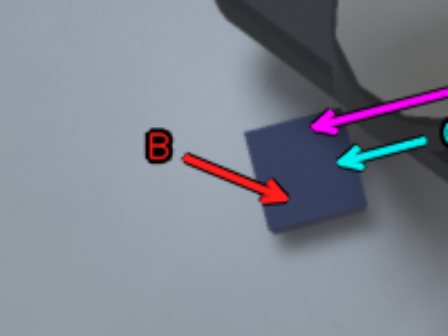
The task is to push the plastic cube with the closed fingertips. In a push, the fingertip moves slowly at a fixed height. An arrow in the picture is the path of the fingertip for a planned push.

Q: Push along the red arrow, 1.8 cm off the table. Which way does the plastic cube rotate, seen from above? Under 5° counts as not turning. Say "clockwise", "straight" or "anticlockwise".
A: anticlockwise
